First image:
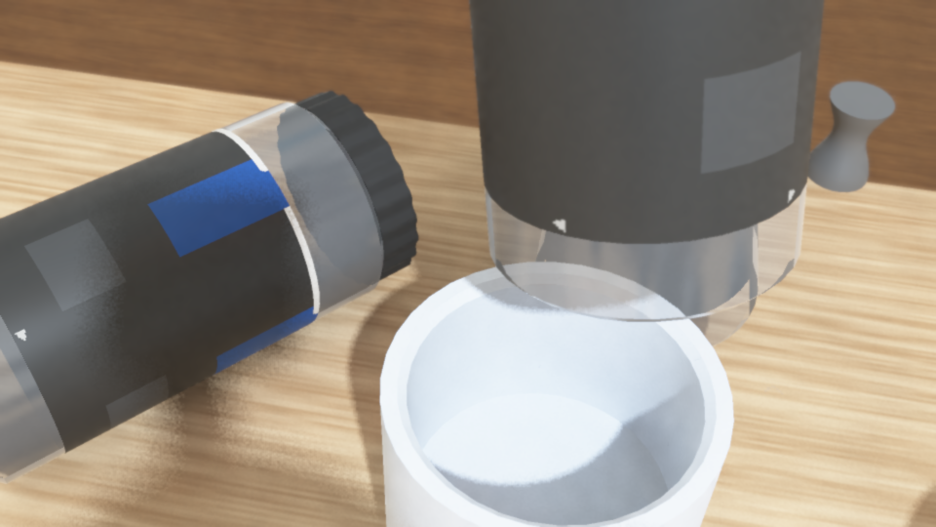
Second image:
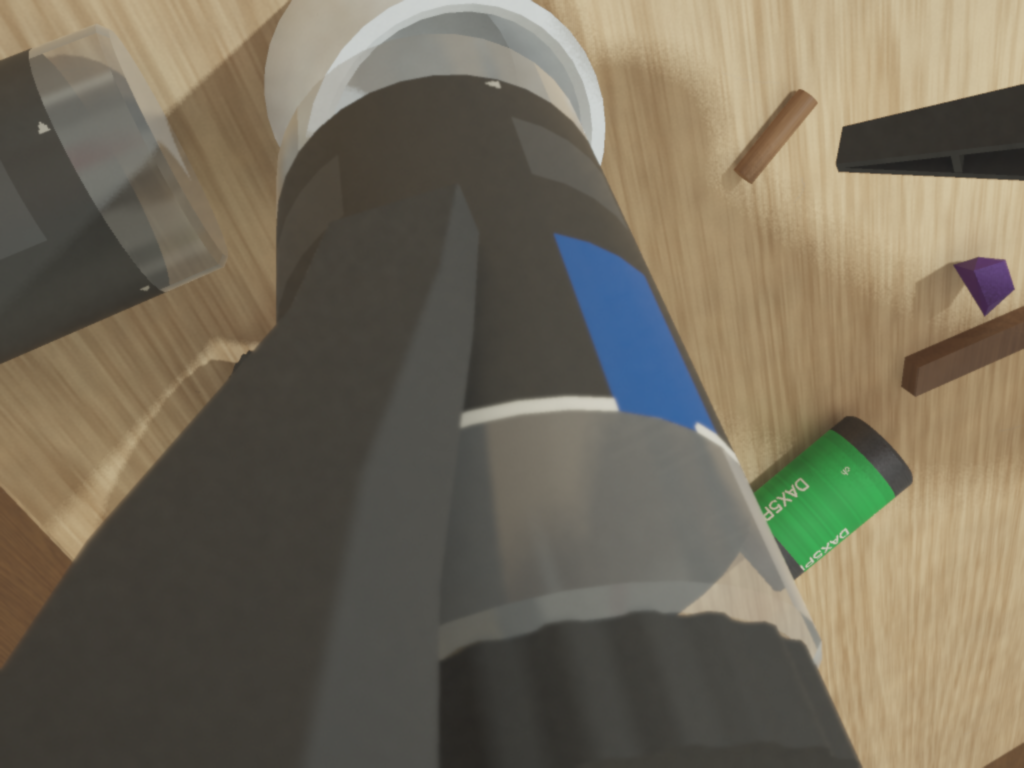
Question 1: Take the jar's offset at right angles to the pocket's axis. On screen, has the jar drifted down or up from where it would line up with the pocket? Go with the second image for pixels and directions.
Up
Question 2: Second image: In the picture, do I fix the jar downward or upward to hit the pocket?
Fix it downward in the picture.
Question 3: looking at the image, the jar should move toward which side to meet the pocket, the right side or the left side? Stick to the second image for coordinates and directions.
the right side
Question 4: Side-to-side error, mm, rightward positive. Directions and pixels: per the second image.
-17.2 mm
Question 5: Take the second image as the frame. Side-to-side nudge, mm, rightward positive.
17.2 mm
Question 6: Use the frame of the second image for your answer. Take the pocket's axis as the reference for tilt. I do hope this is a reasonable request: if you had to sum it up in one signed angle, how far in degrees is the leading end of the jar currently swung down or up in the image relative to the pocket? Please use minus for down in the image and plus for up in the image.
+12.6°
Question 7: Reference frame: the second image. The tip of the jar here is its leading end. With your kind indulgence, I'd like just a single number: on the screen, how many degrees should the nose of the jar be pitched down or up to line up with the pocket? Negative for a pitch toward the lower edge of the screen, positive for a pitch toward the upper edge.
-12.6°
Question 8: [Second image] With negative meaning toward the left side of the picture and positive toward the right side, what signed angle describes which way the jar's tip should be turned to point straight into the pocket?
-10.6°
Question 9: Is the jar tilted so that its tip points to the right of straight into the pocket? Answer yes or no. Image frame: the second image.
yes
